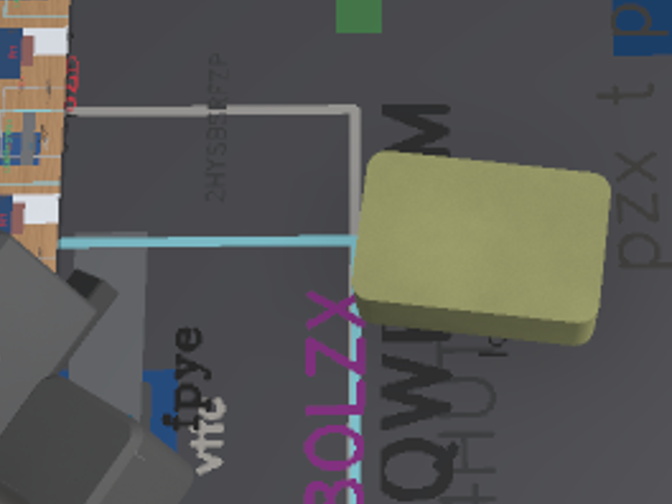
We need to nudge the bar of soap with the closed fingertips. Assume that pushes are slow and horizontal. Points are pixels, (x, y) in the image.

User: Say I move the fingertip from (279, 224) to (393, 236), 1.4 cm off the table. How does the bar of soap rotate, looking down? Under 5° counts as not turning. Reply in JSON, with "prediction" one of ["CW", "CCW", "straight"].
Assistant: {"prediction": "straight"}
